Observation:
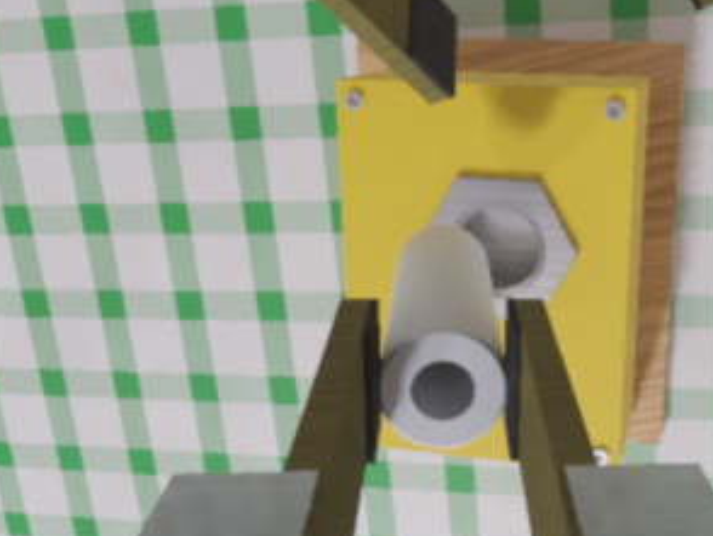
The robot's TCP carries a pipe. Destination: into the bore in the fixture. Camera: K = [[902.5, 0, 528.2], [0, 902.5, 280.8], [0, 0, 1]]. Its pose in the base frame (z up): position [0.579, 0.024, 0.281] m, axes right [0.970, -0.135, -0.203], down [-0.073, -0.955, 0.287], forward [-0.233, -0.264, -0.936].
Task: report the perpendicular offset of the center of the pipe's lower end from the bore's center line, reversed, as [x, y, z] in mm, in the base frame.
[4.3, -4.7, 0.0]
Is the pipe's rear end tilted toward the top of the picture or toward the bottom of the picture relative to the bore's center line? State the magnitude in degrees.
0°
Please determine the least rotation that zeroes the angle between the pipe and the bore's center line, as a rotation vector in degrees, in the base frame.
[-3, -17, 0]
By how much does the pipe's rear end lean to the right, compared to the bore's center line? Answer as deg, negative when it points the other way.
17
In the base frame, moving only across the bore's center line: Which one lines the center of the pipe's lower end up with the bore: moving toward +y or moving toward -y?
-y
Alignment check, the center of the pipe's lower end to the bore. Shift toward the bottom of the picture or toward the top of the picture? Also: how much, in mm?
4.0 mm down
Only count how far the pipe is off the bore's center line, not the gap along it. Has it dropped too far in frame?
No
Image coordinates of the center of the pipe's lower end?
x=442, y=268
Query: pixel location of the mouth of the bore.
x=496, y=250
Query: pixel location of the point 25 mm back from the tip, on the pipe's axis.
x=442, y=302
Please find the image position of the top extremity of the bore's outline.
x=495, y=208
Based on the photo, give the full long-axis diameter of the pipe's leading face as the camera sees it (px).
91
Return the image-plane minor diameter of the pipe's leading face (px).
86
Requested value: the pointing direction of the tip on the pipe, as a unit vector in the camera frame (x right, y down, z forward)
[-0.09, -0.30, 0.95]
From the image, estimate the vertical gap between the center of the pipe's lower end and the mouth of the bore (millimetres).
33.4
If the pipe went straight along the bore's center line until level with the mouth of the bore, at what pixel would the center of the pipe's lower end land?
x=478, y=235
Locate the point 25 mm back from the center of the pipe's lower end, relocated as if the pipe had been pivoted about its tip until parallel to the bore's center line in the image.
x=408, y=301
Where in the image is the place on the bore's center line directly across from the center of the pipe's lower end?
x=463, y=286
